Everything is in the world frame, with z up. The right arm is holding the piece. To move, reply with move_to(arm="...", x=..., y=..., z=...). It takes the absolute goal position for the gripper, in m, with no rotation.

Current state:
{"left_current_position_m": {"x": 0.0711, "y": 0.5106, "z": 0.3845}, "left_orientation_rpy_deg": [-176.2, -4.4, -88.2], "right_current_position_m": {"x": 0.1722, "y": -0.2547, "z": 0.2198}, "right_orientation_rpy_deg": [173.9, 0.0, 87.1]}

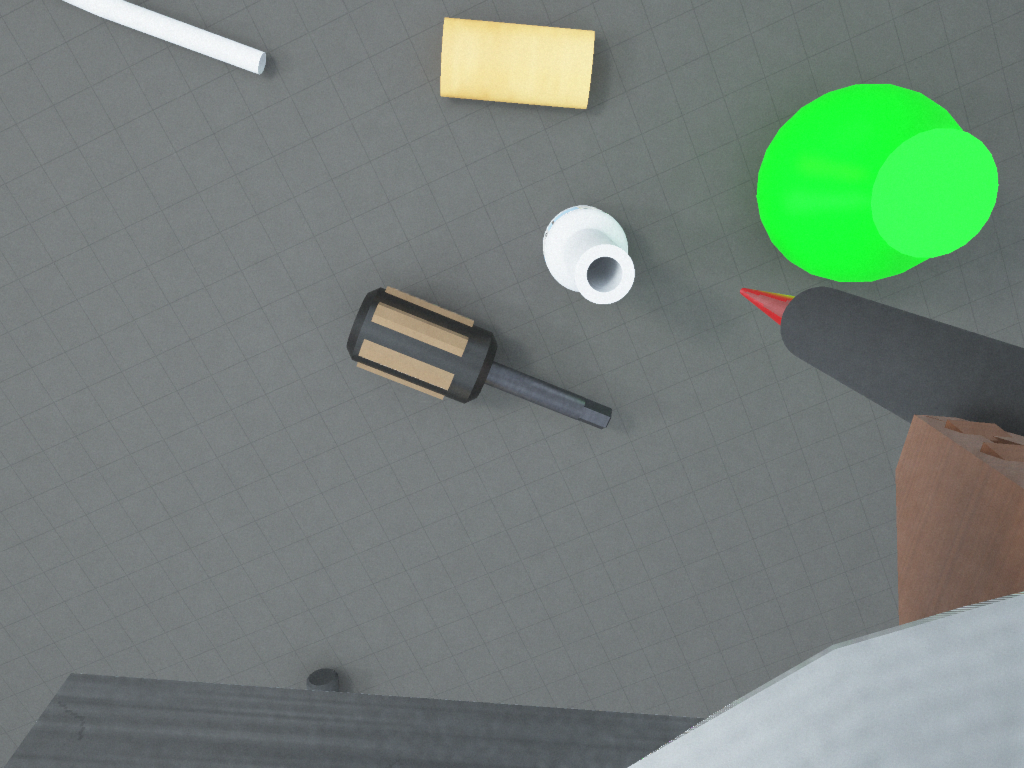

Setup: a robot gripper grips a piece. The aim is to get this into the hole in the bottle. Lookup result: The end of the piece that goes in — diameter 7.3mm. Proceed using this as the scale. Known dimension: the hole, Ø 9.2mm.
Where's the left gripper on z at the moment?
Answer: 0.3845 m
